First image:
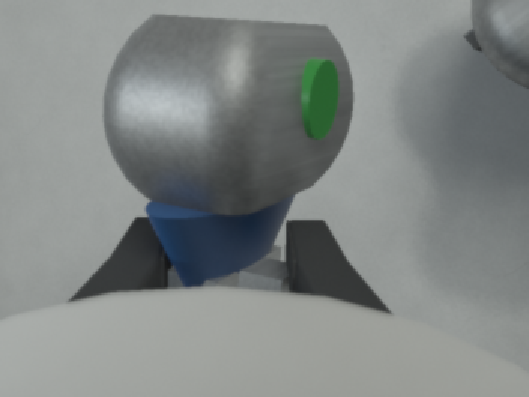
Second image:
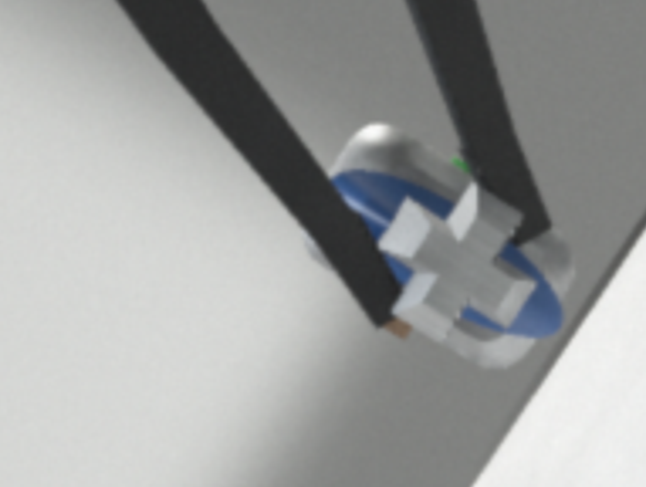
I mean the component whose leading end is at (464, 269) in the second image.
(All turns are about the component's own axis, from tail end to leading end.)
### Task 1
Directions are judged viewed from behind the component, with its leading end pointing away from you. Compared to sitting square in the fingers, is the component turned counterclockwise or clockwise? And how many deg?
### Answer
27.9° clockwise

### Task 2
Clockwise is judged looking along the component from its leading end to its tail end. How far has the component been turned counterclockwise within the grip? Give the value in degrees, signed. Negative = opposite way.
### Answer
+27.9
